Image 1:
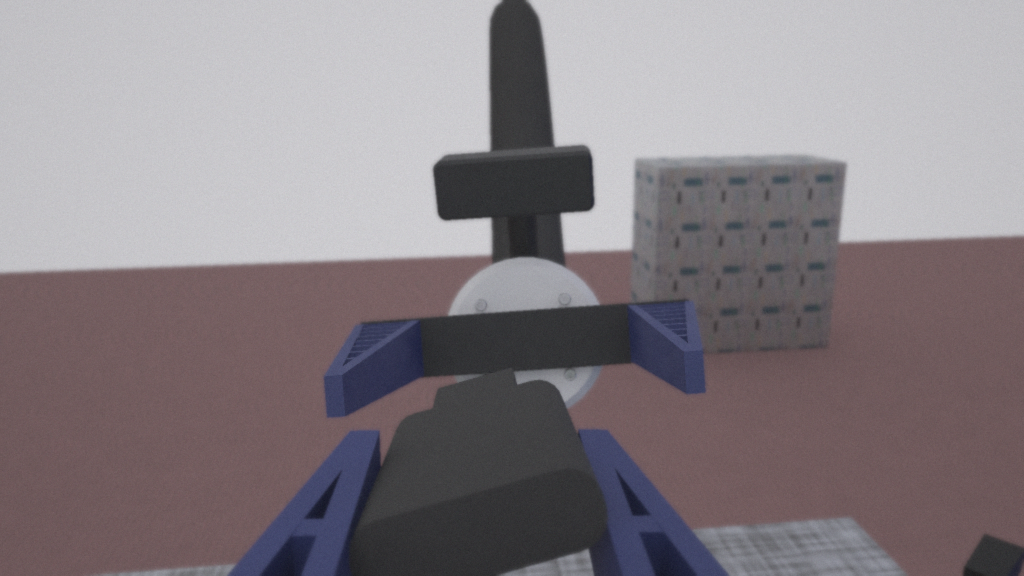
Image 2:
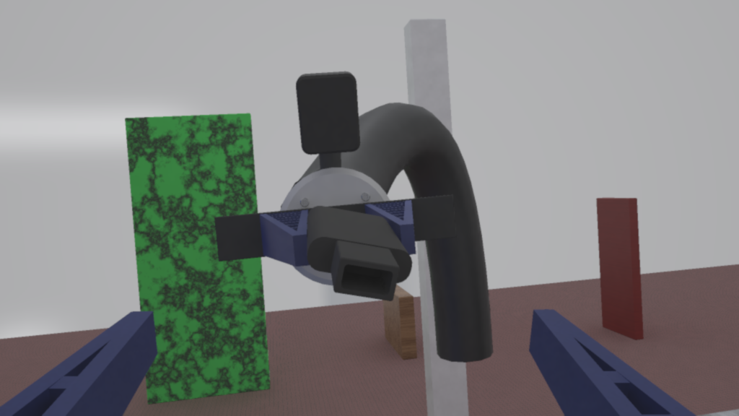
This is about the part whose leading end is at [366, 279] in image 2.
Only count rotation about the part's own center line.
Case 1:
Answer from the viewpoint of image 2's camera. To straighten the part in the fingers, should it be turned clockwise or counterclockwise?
counterclockwise
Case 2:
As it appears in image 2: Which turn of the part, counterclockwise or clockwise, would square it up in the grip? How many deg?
16° counterclockwise
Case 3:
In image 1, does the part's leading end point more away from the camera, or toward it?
away
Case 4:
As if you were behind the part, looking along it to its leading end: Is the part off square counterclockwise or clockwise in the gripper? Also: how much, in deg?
16° counterclockwise
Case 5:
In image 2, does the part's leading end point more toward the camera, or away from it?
toward
